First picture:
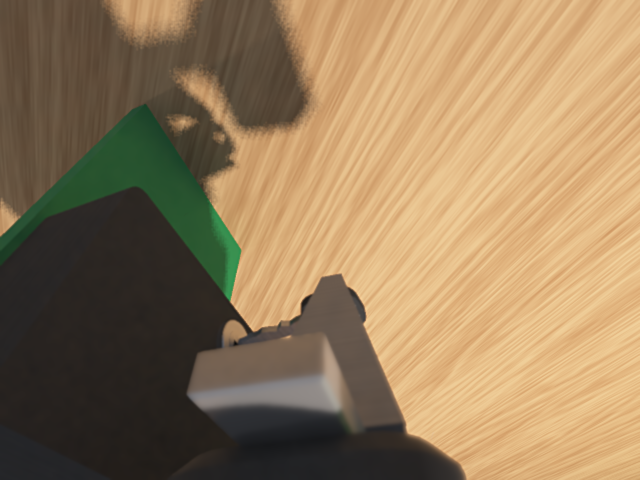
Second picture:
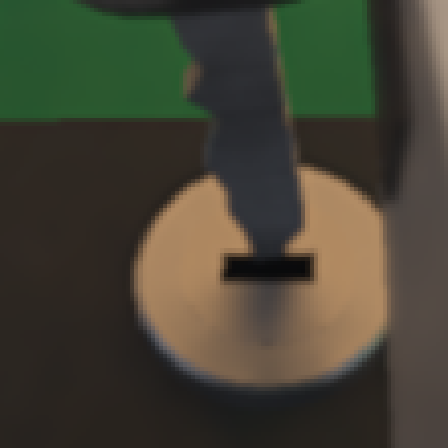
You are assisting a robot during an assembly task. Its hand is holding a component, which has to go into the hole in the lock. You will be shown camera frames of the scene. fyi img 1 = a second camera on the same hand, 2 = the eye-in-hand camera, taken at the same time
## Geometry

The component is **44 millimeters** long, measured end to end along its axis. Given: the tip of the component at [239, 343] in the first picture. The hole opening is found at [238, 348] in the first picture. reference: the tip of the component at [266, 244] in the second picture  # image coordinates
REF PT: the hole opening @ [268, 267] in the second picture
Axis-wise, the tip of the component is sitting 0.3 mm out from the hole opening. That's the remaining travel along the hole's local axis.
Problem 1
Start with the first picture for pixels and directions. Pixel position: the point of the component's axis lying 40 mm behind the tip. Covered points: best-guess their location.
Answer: [350, 306]

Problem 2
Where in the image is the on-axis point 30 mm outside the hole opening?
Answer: [323, 327]

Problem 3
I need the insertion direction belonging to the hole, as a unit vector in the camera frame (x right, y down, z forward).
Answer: [-0.94, 0.27, 0.20]

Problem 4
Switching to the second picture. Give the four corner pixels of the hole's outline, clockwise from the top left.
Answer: [221, 252], [315, 251], [315, 283], [220, 284]

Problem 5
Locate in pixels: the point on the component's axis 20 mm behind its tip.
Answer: [226, 52]

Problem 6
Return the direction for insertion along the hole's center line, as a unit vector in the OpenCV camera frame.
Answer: [0.04, 0.73, 0.68]

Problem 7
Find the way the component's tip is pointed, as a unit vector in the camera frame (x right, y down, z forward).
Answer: [0.13, 0.74, 0.66]

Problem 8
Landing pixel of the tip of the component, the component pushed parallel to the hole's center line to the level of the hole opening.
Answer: [266, 246]

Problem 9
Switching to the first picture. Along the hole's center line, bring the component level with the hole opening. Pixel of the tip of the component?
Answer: [238, 343]

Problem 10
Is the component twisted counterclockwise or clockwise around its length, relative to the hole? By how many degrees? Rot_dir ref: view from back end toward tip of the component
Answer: counterclockwise, 1.4°

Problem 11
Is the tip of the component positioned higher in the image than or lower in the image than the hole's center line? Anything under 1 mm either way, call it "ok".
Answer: higher

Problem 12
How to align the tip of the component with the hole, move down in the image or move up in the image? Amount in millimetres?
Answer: down, 1.5 mm

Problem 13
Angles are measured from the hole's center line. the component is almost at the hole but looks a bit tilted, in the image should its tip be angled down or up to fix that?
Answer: its tip should be angled up.

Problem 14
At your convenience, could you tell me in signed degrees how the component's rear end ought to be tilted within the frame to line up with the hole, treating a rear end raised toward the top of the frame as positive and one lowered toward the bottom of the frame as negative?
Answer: -4.2°

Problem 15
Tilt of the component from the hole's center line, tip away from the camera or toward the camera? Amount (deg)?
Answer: away, 3.5°

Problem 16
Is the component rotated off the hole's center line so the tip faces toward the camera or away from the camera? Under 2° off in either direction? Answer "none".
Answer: away

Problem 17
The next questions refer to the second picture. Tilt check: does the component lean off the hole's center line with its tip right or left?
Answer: right

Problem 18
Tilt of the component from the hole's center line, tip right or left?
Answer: right
